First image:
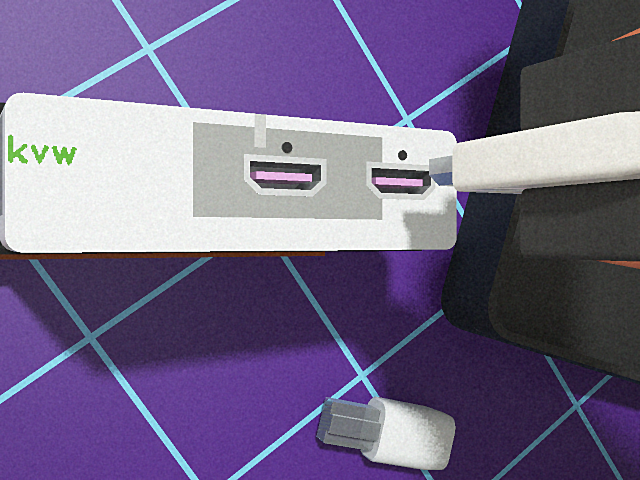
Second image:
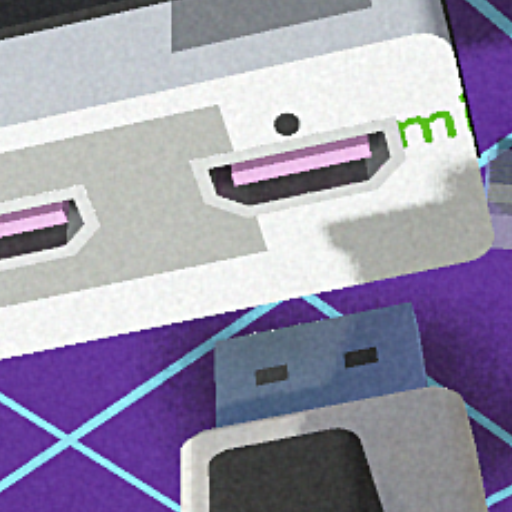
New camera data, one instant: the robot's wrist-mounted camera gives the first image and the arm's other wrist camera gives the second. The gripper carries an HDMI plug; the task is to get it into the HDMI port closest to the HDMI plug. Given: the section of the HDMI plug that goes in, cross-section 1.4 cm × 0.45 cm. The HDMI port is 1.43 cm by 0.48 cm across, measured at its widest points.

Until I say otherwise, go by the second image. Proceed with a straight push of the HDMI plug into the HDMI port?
Yes. It's lined up and straight, so guide it straight in.
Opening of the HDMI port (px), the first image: (401, 181)
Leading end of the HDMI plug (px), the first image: (460, 174)
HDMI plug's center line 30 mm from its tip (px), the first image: (598, 156)
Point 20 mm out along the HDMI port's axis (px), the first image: (467, 173)
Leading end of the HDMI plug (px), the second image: (319, 341)
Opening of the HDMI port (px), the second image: (301, 171)
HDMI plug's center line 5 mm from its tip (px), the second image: (324, 396)
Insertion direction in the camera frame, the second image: [-0.04, -0.57, 0.82]
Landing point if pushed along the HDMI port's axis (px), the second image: (301, 171)
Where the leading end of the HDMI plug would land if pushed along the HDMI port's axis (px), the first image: (401, 181)
